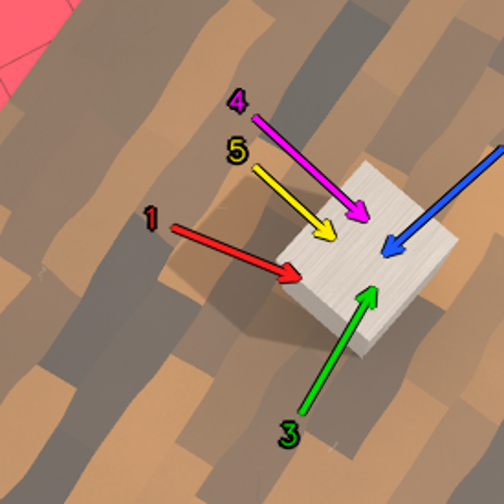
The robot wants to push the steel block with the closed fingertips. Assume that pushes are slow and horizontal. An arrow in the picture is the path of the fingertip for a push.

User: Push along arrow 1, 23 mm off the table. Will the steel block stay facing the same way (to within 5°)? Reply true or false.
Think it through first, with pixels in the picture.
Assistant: The push goes from [174, 227] to [297, 278].
In the picture, it goes mostly right.
The center of mass is at [363, 266].
The push's line passes below the center of mass.
Pushing right, below the center of mass, turns it counterclockwise.
Answer: false
